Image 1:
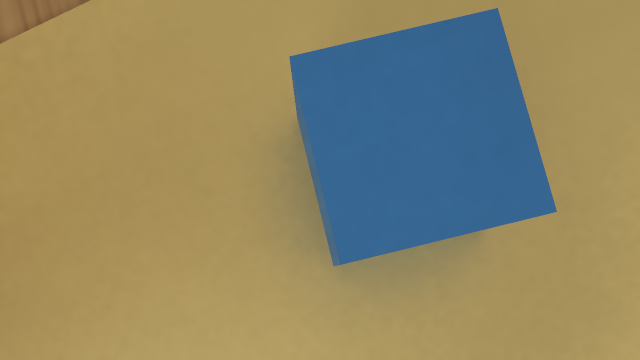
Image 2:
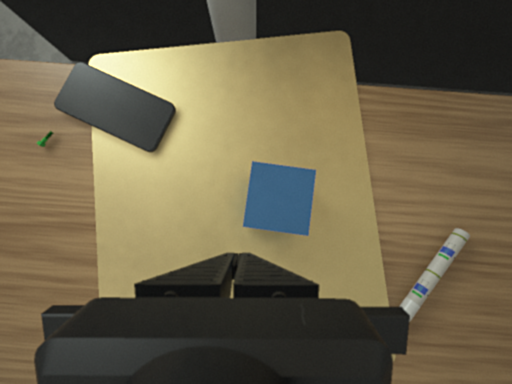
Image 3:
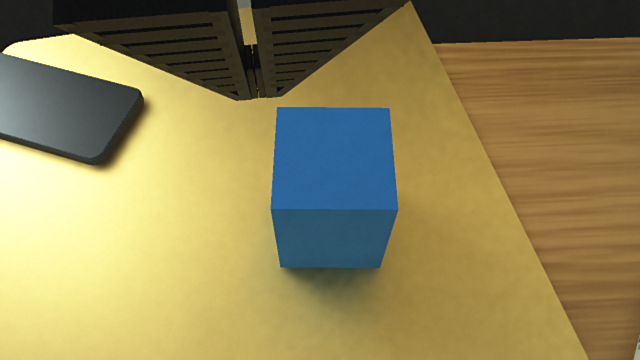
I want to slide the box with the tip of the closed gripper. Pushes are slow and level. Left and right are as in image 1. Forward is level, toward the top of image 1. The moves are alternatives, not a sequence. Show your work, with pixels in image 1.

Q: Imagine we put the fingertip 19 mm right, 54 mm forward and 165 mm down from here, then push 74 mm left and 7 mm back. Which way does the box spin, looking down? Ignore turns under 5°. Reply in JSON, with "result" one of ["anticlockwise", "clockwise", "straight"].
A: Center of mass: (403, 156)
Path: (572, 63) to (381, 80)
Looking along the push, its line passes 34 mm right of the center of mass.
Pushing on the right turns it counterclockwise.
Answer: {"result": "anticlockwise"}

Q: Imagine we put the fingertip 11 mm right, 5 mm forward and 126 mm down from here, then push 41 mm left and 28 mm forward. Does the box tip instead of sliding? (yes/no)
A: Center of mass: (403, 156)
Path: (602, 177) to (471, 92)
The push is 53 mm up, and the edge of the base is 34 mm past the center of mass.
Tipping takes table friction over about 0.6, and most tables have less.
Answer: no
